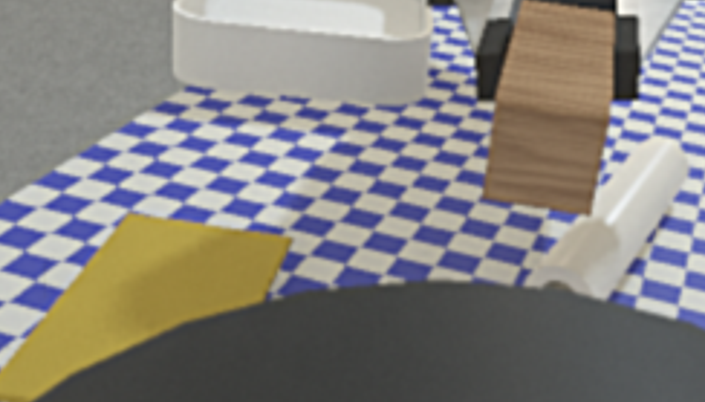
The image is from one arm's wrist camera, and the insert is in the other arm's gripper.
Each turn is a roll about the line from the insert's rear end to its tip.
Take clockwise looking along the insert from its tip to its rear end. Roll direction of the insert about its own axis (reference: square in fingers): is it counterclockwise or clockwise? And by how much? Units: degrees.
clockwise, 10°

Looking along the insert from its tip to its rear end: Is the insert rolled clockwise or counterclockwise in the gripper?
clockwise

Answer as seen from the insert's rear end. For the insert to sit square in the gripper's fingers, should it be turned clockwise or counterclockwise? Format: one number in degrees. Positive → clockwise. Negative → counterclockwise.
10

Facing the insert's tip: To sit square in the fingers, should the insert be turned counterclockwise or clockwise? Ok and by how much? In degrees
counterclockwise, 10°

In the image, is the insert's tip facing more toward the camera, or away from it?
toward
